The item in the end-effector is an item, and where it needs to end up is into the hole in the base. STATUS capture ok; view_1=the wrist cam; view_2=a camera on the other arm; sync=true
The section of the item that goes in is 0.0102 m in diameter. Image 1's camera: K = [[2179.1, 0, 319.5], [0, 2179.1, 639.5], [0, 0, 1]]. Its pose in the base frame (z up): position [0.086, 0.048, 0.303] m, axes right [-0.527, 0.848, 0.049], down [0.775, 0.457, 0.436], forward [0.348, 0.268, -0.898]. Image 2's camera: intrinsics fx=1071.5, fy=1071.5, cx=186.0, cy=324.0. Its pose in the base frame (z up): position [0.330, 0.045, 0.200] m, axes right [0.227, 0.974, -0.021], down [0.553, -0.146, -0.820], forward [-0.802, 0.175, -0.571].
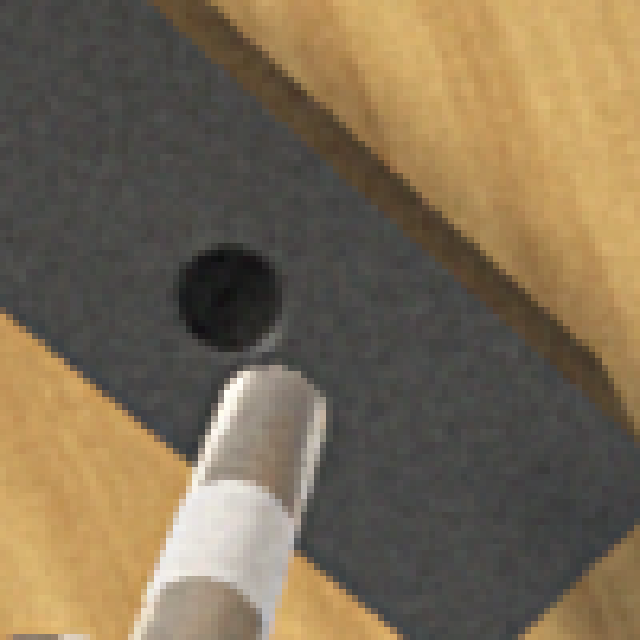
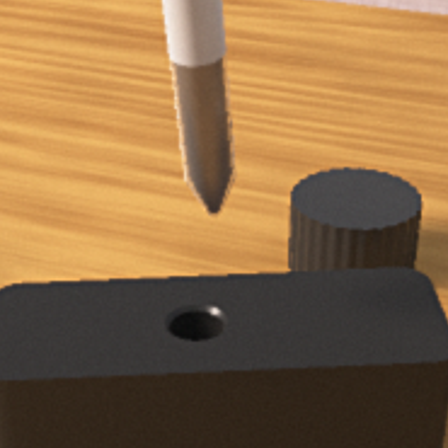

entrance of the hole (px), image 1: (230, 303)
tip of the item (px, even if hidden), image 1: (285, 380)
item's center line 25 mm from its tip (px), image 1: (252, 481)
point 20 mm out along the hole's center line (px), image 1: (232, 361)
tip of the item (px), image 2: (214, 213)
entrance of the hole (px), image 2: (196, 322)
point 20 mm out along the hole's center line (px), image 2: (194, 241)
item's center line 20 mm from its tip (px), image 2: (205, 129)
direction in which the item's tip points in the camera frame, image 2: [0.10, 0.73, 0.68]
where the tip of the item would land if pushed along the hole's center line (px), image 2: (215, 313)
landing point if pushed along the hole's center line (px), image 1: (277, 307)
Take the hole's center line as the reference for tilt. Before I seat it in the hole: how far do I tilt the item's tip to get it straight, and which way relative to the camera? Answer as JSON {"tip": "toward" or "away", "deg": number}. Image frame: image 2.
{"tip": "toward", "deg": 8}
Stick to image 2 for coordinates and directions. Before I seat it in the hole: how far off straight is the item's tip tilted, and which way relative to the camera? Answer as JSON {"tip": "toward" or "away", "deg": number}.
{"tip": "away", "deg": 8}
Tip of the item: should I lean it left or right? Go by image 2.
Left.
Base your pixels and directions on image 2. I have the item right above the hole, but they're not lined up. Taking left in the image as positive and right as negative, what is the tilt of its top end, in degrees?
5°
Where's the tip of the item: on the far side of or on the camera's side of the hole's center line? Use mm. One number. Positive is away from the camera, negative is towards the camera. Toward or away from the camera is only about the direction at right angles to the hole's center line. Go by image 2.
3
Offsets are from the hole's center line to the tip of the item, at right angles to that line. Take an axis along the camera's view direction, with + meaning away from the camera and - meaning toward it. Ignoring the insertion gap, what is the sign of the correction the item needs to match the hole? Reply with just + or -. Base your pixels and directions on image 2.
-
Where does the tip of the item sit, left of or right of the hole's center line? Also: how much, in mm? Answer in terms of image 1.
5 mm right
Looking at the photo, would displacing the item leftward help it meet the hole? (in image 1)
Yes
